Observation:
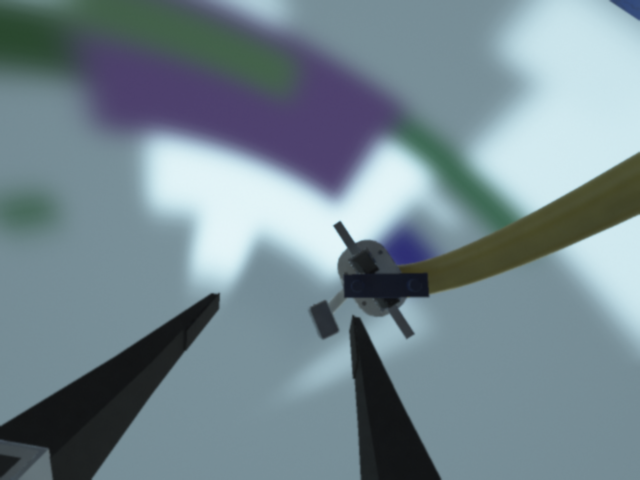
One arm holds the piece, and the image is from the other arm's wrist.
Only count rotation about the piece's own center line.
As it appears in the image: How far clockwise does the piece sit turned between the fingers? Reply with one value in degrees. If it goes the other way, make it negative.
30.9
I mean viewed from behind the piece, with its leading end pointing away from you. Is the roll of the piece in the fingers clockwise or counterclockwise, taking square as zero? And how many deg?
counterclockwise, 30.9°
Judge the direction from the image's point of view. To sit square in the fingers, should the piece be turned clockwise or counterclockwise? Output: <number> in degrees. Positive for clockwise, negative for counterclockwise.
-30.9
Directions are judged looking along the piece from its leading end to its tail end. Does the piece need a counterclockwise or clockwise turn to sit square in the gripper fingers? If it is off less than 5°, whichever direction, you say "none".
counterclockwise
